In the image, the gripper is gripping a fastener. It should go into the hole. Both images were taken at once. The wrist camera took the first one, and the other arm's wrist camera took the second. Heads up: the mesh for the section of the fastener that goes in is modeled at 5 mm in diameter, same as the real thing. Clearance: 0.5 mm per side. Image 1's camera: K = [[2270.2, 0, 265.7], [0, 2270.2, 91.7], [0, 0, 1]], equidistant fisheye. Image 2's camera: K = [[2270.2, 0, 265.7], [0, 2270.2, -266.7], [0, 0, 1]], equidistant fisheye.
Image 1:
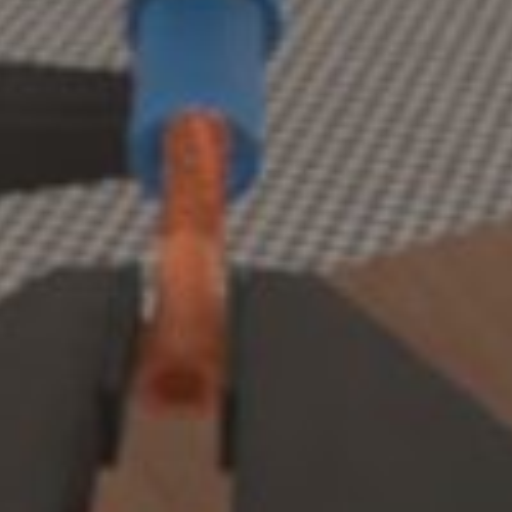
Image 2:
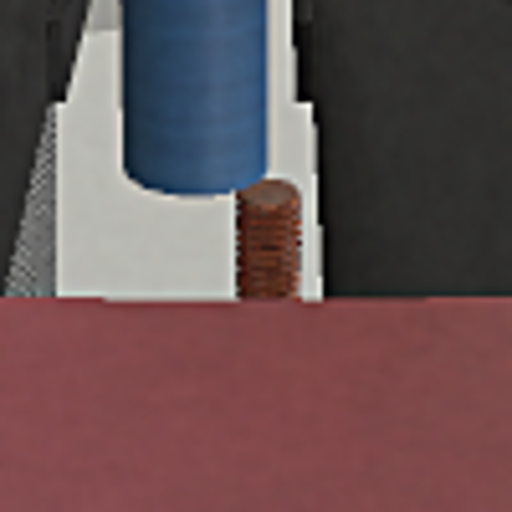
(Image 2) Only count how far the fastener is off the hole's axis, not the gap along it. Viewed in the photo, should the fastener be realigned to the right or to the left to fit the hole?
Left
